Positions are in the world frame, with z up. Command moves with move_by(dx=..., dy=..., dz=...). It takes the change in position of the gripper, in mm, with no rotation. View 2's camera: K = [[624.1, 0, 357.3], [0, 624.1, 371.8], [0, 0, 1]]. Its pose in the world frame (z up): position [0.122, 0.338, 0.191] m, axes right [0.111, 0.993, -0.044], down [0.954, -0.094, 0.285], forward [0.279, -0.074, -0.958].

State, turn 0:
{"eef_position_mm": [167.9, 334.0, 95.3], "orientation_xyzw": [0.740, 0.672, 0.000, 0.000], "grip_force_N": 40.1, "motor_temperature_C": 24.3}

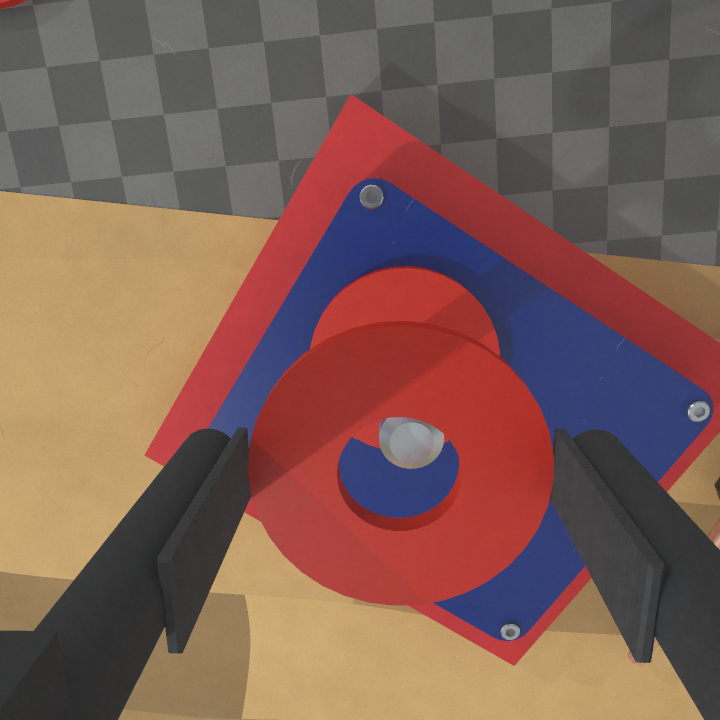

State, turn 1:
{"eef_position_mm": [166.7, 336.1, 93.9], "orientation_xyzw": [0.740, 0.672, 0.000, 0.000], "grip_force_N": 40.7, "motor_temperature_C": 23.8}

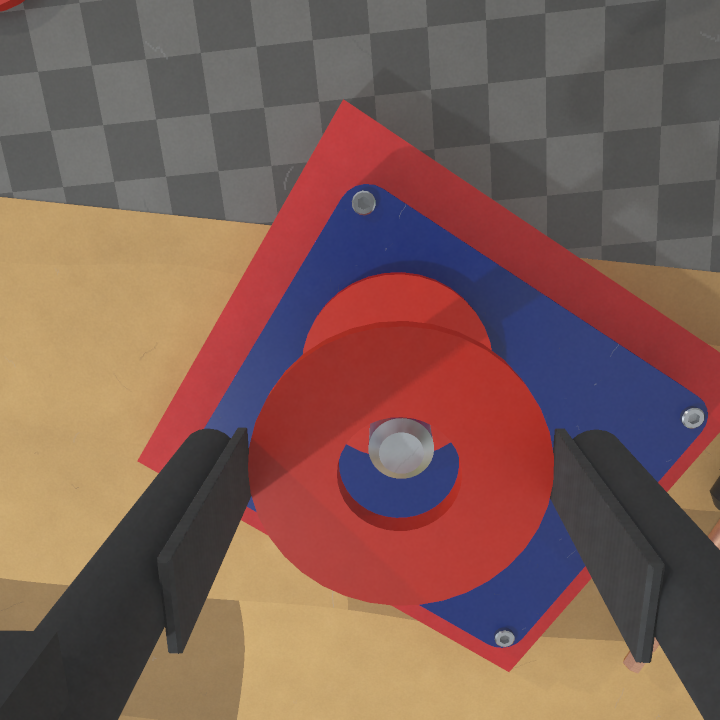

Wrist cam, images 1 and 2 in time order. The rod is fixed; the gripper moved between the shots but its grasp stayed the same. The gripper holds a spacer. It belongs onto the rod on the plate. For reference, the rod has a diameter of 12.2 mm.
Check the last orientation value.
[0.740, 0.672, 0.000, 0.000]
